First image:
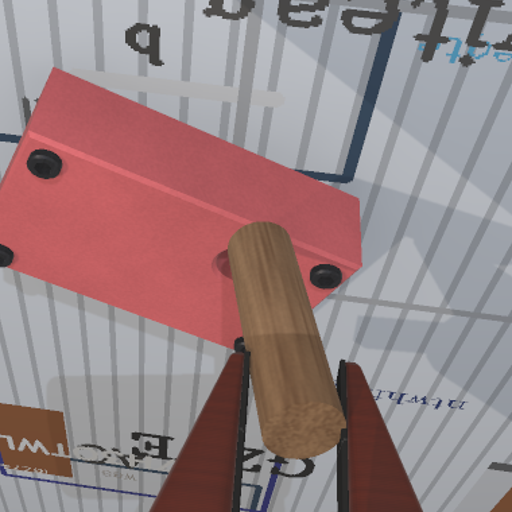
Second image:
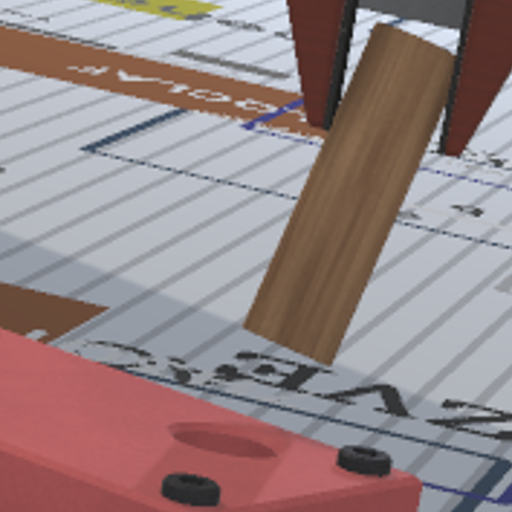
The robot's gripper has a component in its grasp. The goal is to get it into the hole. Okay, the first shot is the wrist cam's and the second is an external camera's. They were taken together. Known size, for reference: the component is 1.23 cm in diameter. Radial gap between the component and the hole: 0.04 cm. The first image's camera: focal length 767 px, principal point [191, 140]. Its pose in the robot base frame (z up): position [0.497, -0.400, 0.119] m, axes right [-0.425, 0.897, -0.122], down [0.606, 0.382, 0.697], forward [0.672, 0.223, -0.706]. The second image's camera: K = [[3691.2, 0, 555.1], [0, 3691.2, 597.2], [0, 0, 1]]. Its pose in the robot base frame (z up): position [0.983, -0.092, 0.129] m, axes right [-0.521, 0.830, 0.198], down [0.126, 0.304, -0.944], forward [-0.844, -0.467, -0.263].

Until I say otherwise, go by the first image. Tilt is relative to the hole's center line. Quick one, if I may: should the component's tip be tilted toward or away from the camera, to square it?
Toward

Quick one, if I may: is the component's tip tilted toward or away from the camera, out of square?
Away

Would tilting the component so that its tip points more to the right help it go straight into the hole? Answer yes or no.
yes

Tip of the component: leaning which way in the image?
Left

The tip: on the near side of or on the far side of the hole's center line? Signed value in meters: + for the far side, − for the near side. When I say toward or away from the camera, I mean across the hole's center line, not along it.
-0.0191

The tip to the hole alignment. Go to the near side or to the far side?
Far side
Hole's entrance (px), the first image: [245, 268]
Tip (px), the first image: [259, 247]
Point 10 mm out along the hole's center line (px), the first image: [242, 307]
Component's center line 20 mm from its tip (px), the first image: [277, 321]
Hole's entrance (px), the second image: [226, 439]
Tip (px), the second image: [286, 347]
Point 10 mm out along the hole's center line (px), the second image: [240, 361]
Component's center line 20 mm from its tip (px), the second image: [349, 202]
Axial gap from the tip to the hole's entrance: 0.0087 m
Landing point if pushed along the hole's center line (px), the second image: [273, 413]
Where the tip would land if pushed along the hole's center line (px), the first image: [262, 212]
